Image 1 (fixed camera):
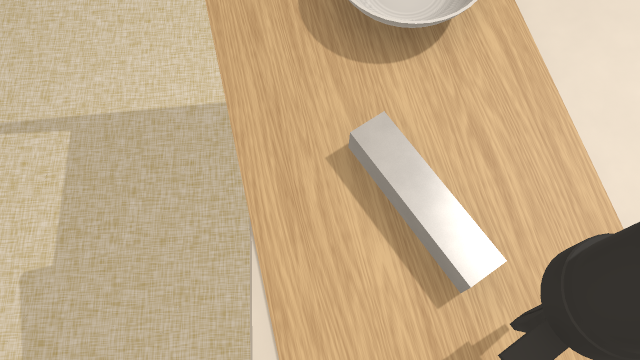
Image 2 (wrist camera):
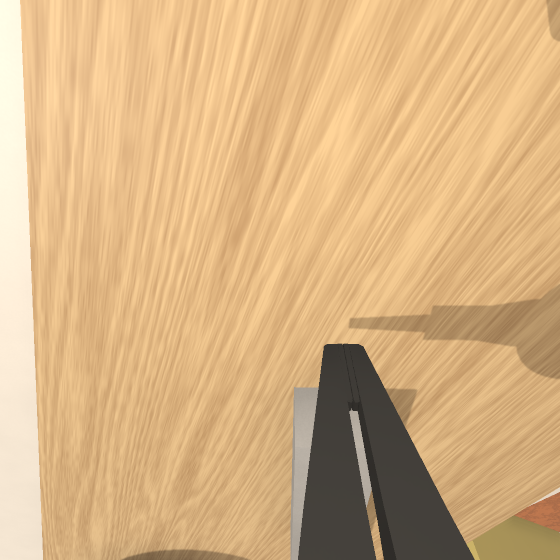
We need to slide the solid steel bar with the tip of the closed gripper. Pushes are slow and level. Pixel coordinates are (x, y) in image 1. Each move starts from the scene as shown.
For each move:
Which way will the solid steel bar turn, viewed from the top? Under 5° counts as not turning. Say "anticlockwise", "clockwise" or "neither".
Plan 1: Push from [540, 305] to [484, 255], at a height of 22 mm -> neither
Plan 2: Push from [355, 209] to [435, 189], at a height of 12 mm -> clockwise
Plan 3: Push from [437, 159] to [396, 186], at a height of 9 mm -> anticlockwise
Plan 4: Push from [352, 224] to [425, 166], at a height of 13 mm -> clockwise
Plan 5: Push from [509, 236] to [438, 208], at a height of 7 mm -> clockwise
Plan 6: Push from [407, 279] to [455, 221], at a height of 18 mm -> anticlockwise
